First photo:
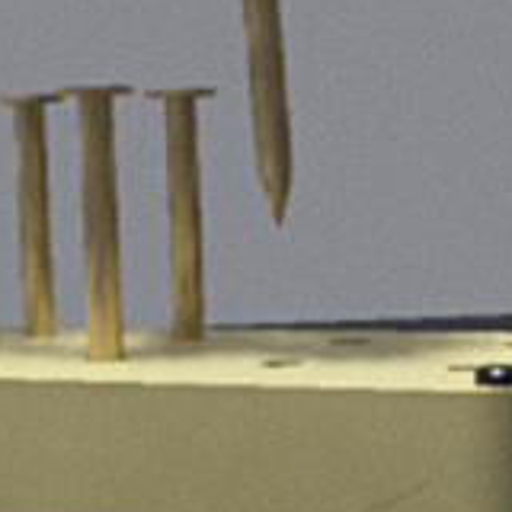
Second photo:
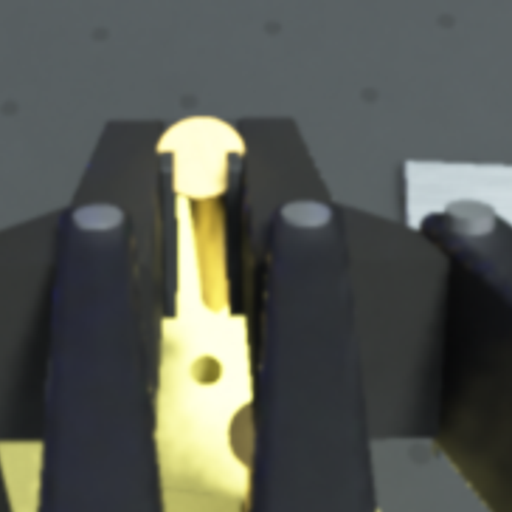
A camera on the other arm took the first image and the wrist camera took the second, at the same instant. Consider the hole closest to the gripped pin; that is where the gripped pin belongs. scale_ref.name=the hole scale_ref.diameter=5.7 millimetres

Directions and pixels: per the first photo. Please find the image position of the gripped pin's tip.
(279, 226)
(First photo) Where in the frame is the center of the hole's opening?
(280, 364)
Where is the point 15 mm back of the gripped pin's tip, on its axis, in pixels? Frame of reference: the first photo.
(269, 102)
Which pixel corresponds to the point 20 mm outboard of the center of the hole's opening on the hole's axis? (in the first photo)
(275, 202)
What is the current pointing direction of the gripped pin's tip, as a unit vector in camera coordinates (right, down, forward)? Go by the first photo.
[0.08, 1.00, 0.01]
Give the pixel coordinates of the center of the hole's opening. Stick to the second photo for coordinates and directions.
(206, 370)
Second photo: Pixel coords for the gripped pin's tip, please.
(217, 312)
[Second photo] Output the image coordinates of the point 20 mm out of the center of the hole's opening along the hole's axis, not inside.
(204, 318)
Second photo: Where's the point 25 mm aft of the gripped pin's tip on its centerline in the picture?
(210, 250)
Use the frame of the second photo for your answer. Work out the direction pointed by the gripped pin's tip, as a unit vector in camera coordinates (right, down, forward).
[0.07, 0.48, 0.88]
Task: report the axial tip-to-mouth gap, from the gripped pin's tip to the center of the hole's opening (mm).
17.2
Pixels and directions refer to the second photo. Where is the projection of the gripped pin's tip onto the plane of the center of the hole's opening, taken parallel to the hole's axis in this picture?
(217, 356)
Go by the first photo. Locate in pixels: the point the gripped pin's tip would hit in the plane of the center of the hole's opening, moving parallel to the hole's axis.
(284, 367)
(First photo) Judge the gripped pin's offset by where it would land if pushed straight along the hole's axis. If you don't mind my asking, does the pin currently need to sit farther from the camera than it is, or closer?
farther
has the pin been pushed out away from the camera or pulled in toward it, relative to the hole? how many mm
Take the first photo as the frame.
pulled in toward the camera, 2.9 mm
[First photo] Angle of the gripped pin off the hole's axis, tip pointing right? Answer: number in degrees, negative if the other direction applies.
3
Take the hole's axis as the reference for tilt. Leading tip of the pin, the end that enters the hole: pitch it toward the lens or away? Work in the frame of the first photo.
Away
